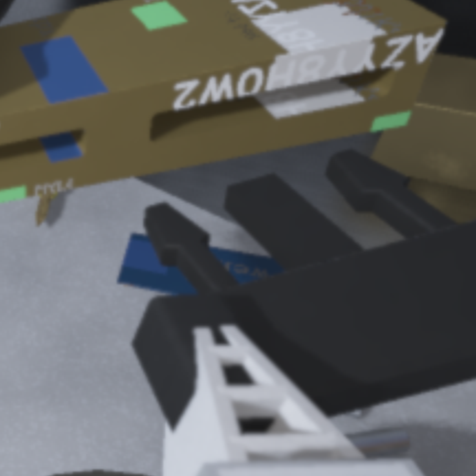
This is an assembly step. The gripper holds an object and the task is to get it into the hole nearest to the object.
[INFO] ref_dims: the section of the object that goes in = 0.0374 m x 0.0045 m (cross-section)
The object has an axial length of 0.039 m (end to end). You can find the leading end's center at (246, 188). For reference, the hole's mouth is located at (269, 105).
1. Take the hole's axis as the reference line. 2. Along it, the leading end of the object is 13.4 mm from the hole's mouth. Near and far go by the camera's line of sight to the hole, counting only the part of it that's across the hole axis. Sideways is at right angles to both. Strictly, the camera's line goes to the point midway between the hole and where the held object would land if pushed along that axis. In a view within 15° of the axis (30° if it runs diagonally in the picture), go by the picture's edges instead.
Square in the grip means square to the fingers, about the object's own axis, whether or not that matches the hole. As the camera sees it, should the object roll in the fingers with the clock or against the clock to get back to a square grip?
with the clock
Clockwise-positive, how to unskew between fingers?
+13°
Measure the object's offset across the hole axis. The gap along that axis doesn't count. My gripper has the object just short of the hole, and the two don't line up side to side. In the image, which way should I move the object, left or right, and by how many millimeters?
Right, 10.4 mm
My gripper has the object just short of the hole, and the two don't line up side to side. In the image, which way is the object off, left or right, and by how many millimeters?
Left, 10.4 mm
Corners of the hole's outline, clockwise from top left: (151, 113), (399, 63), (387, 95), (148, 143)
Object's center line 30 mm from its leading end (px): (388, 319)
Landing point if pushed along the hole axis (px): (210, 145)
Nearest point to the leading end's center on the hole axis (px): (312, 146)
